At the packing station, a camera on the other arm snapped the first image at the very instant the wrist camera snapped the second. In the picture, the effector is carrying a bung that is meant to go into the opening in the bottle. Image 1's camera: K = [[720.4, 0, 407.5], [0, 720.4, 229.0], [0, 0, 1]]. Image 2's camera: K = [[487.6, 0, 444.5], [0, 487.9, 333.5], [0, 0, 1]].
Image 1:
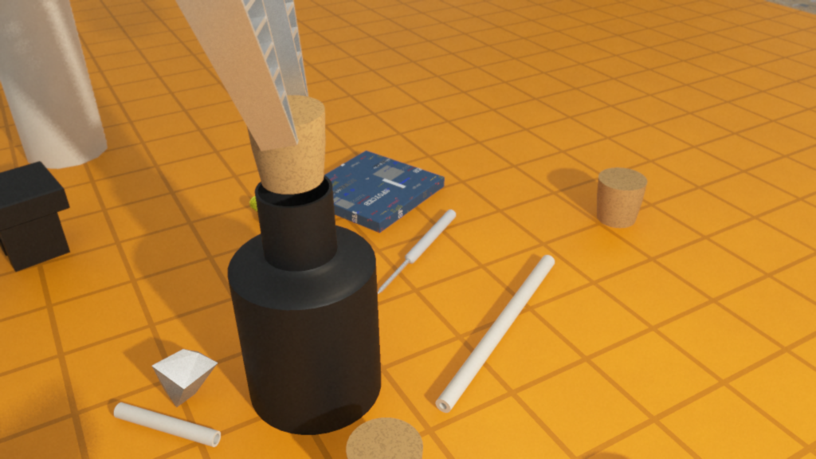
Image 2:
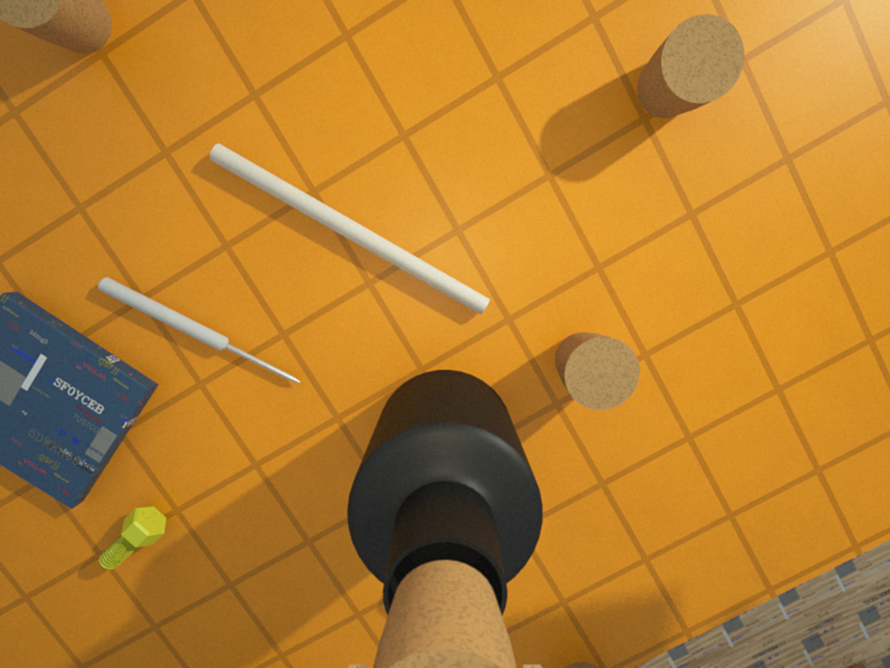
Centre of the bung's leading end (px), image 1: (292, 178)
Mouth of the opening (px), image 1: (293, 188)
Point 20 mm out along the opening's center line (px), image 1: (288, 144)
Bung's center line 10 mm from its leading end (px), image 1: (290, 156)
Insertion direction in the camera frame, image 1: [0.01, 0.84, 0.55]
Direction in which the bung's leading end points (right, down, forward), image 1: [0.01, 0.84, 0.55]
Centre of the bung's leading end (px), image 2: (444, 607)
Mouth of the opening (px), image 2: (445, 594)
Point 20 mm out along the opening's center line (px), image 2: (445, 658)
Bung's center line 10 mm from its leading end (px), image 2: (444, 638)
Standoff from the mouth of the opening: 4.4 mm
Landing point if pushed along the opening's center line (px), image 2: (444, 595)
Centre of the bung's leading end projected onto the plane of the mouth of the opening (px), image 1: (293, 187)
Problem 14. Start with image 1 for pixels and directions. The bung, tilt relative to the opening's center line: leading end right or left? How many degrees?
0.0°
